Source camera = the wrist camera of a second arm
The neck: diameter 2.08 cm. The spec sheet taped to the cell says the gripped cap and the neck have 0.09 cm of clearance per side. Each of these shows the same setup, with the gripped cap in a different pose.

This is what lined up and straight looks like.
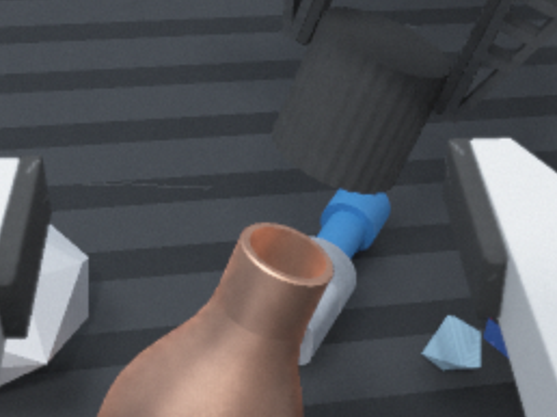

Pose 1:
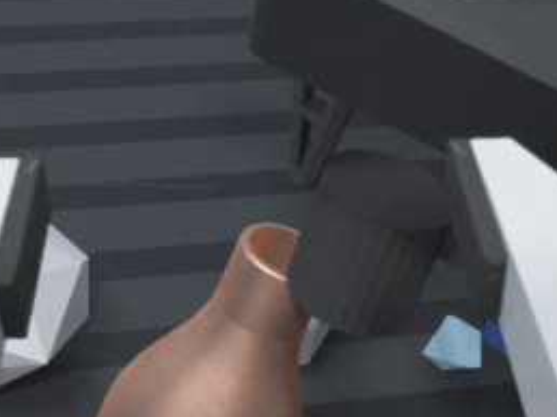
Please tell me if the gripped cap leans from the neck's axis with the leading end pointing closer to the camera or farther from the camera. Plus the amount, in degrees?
Farther, 5°

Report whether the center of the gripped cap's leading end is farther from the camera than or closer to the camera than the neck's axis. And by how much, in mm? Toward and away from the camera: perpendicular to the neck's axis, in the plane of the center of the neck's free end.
Closer, 6.7 mm

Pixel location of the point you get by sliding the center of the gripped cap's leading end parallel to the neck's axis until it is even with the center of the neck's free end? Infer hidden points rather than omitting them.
(345, 298)

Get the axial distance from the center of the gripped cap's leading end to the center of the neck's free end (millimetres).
1.7 mm

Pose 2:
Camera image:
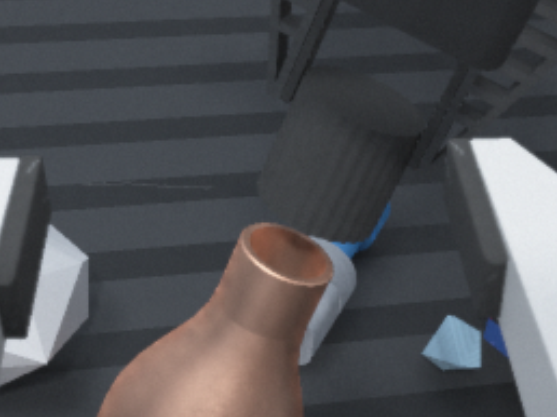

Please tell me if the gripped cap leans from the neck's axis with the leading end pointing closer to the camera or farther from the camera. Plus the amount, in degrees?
0°

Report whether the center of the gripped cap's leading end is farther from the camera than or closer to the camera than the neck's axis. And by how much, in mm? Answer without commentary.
Farther, 6.4 mm

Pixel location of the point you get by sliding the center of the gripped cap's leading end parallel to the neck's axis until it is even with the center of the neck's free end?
(298, 240)

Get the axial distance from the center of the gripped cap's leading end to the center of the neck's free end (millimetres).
9.2 mm

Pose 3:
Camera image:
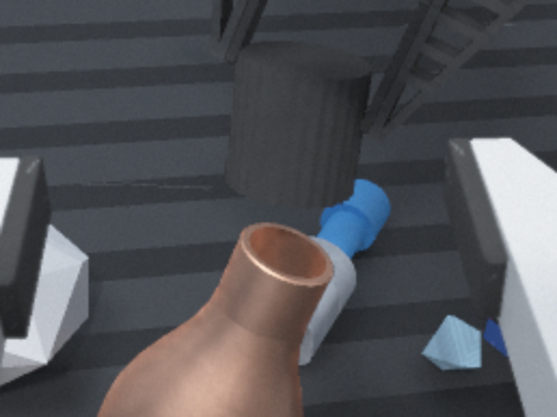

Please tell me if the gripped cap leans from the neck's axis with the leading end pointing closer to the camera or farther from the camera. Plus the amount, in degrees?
Closer, 4°

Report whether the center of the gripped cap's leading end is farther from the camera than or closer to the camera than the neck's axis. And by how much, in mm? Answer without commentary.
Farther, 0.9 mm

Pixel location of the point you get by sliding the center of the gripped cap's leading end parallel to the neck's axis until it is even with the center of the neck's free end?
(263, 238)

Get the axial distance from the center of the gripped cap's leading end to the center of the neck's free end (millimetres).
14.0 mm

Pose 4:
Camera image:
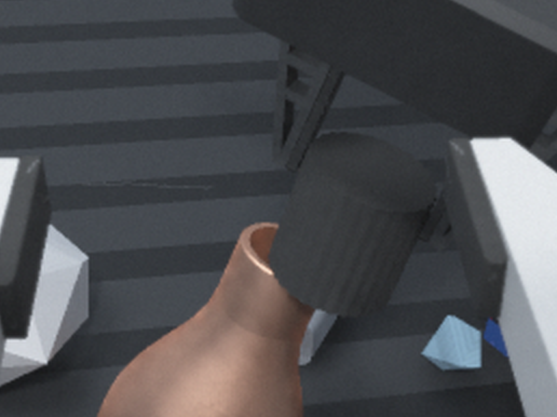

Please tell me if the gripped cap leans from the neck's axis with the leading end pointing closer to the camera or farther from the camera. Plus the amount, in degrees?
Farther, 5°

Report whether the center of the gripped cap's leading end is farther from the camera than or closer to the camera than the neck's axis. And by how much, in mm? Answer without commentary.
Closer, 3.8 mm

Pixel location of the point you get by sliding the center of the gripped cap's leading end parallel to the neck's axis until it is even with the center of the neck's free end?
(326, 281)

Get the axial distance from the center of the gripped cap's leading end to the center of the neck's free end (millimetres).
2.0 mm

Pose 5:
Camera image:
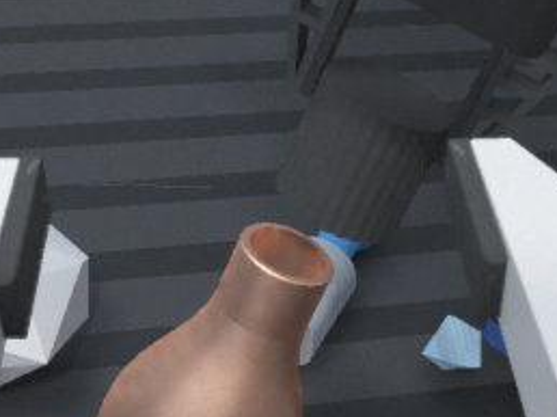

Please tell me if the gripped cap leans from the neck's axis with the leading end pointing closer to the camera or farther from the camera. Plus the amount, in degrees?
0°

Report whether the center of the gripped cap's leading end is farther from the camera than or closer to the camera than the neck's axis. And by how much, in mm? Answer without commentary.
Closer, 0.4 mm

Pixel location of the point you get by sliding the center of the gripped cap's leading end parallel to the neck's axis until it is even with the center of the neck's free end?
(307, 262)

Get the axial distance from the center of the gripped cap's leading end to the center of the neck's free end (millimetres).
15.0 mm

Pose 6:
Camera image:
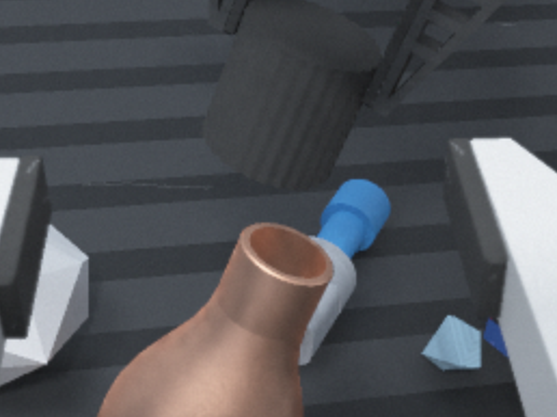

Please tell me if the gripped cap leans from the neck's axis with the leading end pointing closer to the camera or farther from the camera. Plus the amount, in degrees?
Farther, 4°

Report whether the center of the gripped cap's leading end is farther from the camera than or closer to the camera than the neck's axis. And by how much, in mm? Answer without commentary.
Closer, 6.6 mm

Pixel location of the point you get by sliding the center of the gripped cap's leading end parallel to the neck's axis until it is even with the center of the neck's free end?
(226, 241)

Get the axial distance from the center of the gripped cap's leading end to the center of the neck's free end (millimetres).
22.6 mm

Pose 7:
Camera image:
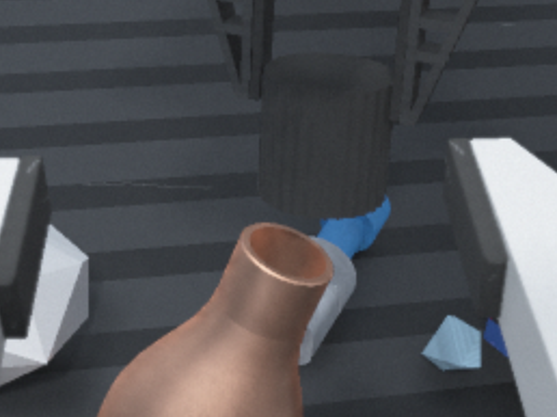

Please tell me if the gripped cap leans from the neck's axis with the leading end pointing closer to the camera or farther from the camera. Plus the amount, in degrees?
Closer, 1°

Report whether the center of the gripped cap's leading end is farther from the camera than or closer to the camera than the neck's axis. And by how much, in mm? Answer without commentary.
Farther, 5.0 mm

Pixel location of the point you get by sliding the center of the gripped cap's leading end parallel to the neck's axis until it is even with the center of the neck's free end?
(297, 243)

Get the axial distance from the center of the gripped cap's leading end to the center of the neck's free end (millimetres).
13.0 mm
